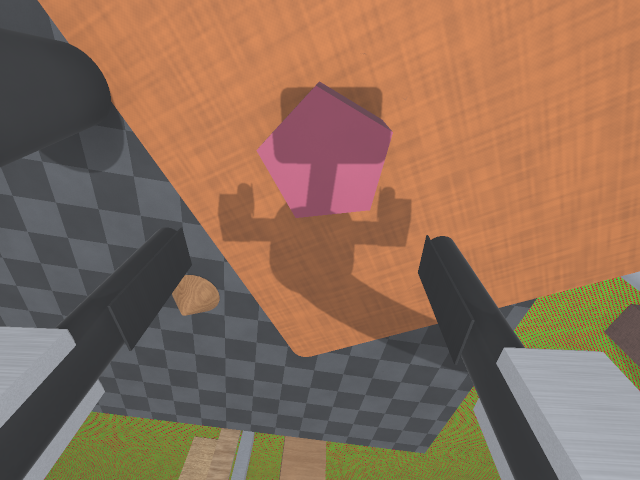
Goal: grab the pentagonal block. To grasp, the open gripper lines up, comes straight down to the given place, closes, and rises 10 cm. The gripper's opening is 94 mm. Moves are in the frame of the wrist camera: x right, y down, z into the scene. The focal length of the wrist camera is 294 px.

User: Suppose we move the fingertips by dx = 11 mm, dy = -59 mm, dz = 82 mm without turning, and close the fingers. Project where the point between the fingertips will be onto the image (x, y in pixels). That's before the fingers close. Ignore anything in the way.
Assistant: (326, 159)

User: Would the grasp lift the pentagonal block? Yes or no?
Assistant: Yes

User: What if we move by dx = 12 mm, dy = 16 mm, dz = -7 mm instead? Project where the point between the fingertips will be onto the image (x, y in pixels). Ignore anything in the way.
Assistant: (334, 294)

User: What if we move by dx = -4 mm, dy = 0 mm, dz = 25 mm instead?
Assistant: (297, 249)

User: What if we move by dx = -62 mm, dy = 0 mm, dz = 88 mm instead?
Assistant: (221, 246)

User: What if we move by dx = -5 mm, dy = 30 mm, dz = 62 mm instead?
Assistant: (301, 296)

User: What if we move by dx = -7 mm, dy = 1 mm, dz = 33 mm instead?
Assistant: (293, 250)

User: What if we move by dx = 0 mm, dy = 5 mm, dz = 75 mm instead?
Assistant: (309, 254)

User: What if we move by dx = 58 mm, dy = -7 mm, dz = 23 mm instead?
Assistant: (428, 234)

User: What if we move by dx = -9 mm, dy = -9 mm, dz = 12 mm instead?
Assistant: (284, 229)
